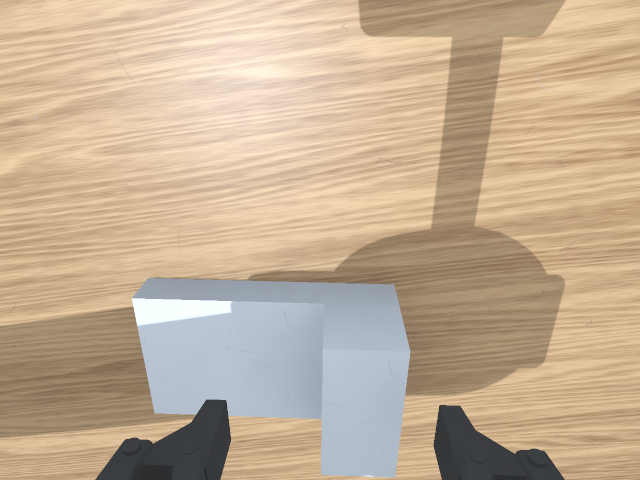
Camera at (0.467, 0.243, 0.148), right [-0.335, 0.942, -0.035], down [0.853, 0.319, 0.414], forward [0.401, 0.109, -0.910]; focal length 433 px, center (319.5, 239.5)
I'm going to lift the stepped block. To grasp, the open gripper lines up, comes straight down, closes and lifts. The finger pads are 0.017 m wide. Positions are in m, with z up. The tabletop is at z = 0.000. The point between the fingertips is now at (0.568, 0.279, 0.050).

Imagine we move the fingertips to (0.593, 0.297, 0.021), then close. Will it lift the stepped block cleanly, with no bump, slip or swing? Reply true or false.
true
